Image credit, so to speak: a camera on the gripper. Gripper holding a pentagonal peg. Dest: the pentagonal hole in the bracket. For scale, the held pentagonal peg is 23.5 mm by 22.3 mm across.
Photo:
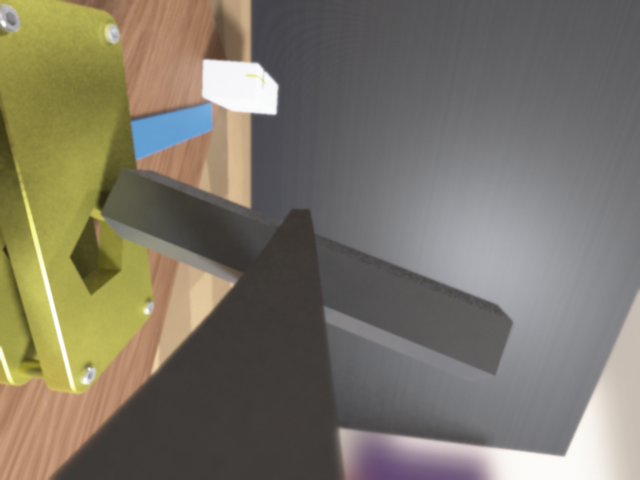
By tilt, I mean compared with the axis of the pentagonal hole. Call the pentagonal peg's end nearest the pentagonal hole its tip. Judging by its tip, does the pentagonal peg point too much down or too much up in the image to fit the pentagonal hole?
up

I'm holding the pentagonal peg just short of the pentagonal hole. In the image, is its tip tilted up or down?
Up

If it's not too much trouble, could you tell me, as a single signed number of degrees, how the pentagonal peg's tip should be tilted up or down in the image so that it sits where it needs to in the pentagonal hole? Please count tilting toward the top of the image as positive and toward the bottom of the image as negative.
-16°

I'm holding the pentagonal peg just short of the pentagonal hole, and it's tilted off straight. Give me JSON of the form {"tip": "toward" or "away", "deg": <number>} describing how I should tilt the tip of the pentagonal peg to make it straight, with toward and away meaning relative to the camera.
{"tip": "toward", "deg": 2}

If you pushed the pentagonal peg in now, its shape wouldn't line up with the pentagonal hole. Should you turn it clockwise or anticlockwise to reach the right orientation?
Turn it clockwise.

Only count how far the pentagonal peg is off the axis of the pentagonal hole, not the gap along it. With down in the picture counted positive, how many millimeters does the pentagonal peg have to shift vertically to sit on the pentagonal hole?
16.3 mm

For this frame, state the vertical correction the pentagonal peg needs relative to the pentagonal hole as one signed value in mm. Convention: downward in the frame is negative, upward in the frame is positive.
-16.3 mm

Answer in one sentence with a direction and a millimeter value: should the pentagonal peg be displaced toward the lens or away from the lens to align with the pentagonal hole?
It should be displaced 5.3 mm toward the lens.

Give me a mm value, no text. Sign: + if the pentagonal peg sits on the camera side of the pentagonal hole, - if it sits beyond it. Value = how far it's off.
-5.3

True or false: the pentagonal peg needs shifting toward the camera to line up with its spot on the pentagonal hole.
True
